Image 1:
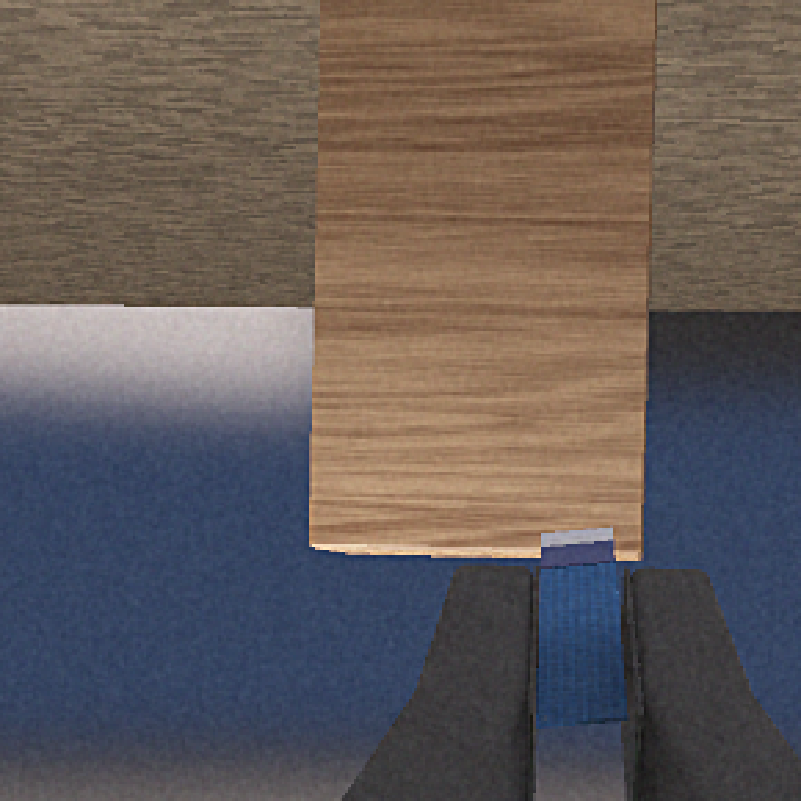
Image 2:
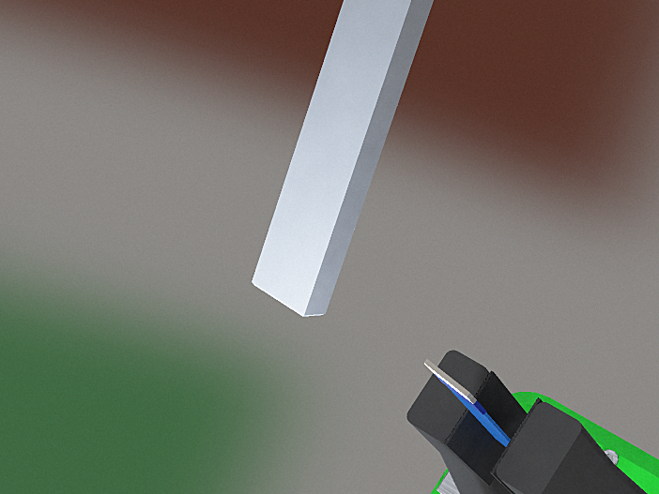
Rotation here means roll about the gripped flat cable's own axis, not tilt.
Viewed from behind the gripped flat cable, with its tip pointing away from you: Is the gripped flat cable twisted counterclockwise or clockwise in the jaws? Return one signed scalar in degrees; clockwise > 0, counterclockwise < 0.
-7
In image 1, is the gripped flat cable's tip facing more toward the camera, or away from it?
Away
